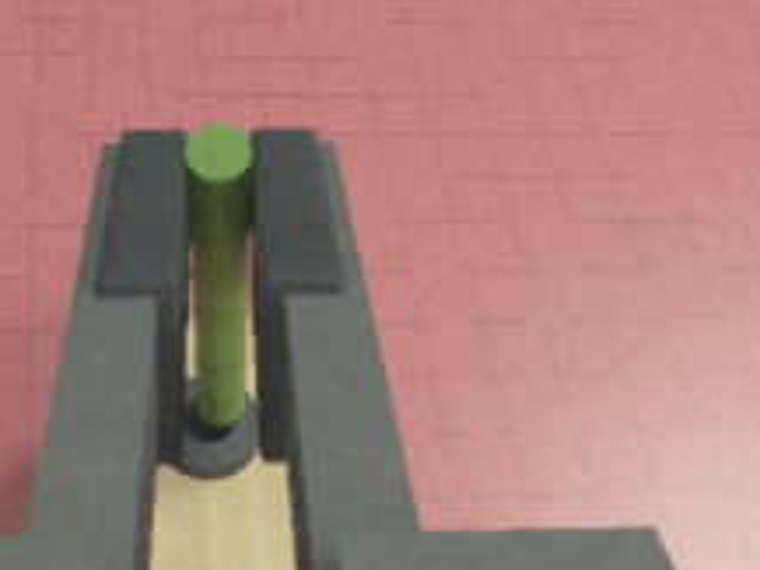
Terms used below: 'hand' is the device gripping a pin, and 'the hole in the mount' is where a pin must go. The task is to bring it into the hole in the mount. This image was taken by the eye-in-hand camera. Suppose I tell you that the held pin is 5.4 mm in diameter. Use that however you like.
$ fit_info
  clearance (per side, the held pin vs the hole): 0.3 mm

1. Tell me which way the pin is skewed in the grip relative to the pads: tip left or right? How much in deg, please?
0°
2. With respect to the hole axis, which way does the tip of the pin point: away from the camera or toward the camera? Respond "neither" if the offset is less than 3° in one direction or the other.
Away
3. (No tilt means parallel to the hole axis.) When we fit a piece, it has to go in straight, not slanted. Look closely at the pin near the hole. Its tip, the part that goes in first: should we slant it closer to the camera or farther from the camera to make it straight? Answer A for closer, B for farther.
A
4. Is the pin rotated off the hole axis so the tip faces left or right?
Right
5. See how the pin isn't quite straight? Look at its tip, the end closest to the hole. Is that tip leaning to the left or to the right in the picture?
Right
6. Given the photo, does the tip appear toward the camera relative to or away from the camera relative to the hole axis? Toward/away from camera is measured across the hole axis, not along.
Away
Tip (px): (221, 402)
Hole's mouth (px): (208, 419)
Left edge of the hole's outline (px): (181, 414)
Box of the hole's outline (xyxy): [181, 395, 235, 442]
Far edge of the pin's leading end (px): (224, 379)
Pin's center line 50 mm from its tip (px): (218, 166)
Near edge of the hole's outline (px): (204, 442)
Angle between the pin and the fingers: 52°
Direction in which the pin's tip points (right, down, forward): [-0.01, 0.61, 0.80]
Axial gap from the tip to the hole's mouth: 2.2 mm
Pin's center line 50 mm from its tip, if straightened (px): (271, 75)
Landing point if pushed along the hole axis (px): (219, 413)
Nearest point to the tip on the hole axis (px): (210, 407)
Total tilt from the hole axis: 13°
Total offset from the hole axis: 1.4 mm
